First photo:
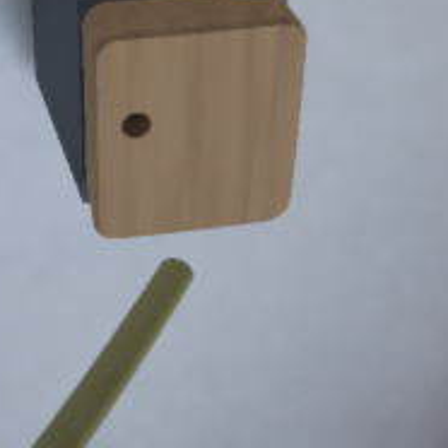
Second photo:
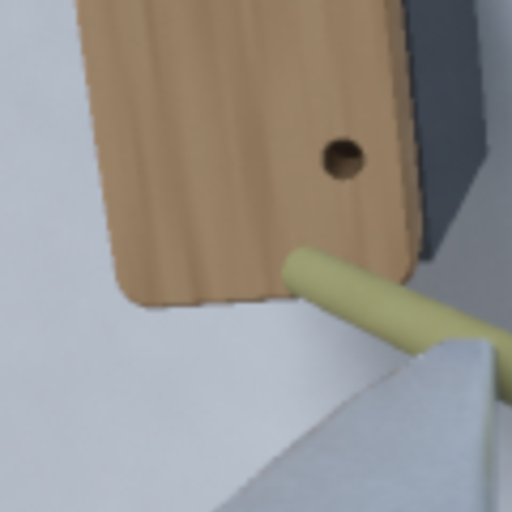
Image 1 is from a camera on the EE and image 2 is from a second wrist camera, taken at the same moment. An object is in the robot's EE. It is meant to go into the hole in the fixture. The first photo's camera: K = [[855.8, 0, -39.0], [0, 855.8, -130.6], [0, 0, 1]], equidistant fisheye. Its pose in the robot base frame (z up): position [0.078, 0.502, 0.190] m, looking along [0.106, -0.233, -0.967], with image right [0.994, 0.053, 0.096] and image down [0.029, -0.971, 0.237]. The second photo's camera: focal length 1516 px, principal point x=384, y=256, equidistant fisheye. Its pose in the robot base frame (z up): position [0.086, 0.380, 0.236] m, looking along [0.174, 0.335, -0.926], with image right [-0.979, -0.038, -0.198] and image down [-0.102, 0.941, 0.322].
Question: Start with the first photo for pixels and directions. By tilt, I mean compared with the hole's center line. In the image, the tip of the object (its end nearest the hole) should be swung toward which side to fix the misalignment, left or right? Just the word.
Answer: left
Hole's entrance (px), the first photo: x=136, y=125
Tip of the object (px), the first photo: x=176, y=271
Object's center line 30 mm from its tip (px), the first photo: x=65, y=437
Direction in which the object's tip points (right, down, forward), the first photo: [0.56, -0.28, 0.78]
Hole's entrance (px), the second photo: x=342, y=159
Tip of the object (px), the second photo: x=305, y=271
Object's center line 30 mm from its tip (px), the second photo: x=475, y=352
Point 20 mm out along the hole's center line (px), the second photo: x=324, y=208
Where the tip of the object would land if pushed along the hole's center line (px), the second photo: x=344, y=164
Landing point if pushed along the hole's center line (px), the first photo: x=135, y=122
